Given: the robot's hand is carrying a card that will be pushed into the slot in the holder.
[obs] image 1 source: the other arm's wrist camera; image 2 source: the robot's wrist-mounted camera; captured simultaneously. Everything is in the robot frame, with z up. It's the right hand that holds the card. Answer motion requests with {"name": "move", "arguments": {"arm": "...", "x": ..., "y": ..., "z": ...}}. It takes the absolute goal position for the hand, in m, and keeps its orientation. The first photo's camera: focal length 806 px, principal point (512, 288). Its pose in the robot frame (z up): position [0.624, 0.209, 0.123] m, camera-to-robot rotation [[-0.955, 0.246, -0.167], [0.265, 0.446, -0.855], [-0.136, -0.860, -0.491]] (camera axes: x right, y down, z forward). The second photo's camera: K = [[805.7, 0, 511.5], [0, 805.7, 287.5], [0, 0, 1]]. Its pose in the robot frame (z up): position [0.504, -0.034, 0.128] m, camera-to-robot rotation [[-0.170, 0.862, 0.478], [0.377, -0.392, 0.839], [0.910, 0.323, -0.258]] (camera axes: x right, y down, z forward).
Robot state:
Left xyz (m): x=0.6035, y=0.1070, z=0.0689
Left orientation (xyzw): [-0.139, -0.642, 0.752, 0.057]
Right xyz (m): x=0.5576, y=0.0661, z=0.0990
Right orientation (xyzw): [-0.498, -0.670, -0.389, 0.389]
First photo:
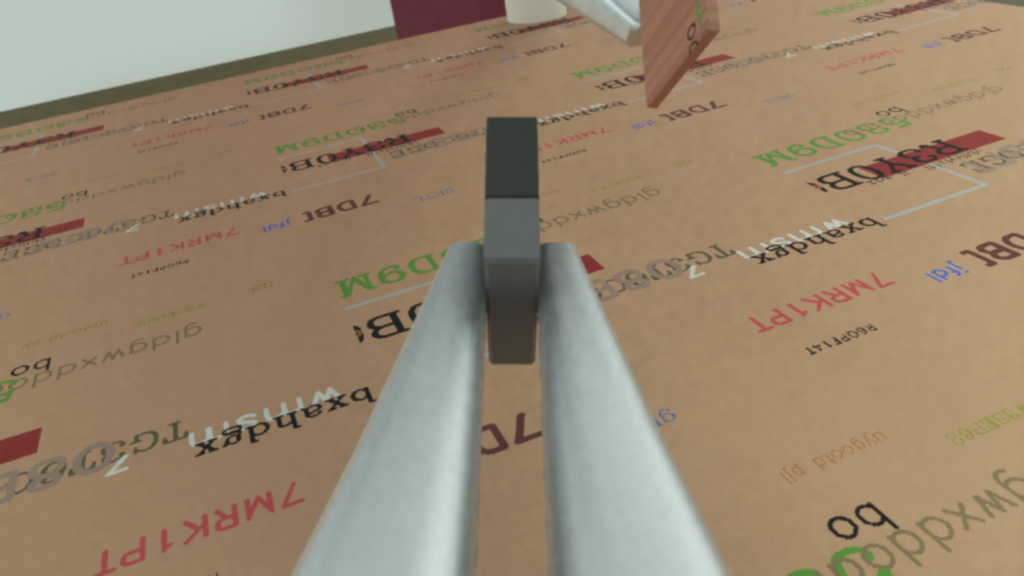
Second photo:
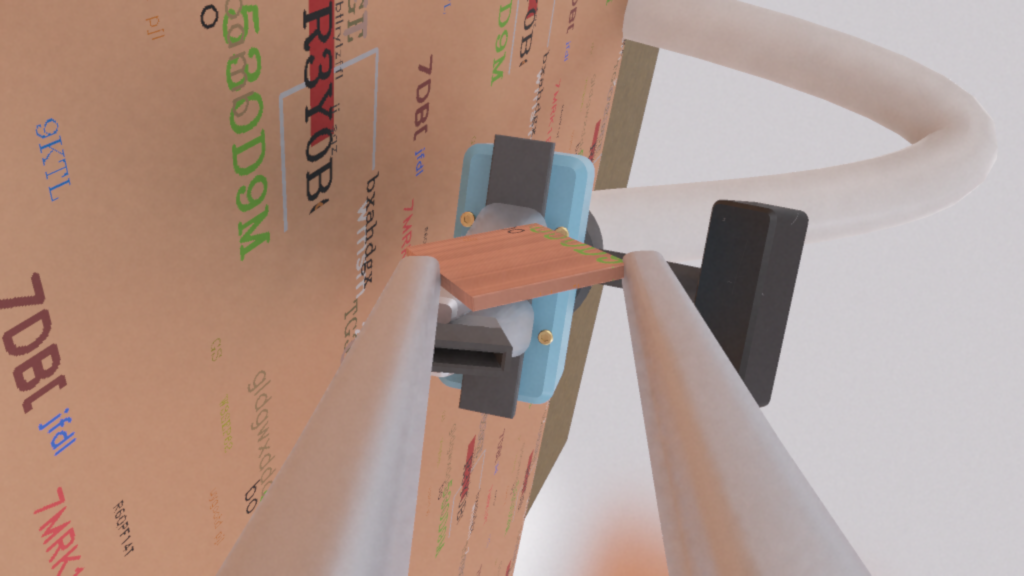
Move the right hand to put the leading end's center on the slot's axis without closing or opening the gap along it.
{"name": "move", "arguments": {"arm": "right", "x": 0.5850, "y": 0.0587, "z": 0.1033}}
